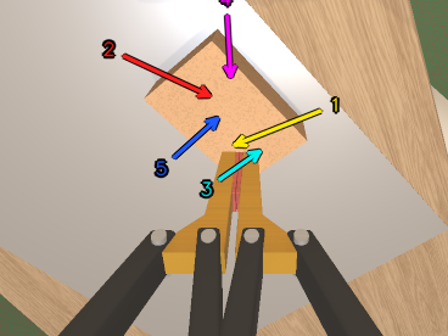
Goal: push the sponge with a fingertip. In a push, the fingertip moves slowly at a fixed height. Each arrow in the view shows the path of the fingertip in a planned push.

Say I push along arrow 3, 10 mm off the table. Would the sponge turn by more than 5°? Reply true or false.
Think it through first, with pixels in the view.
The push goes from [219, 179] to [259, 151].
In the view, it goes mostly right.
The center of mass is at [229, 110].
The push's line passes below the center of mass.
Pushing right, below the center of mass, turns it counterclockwise.
Answer: true
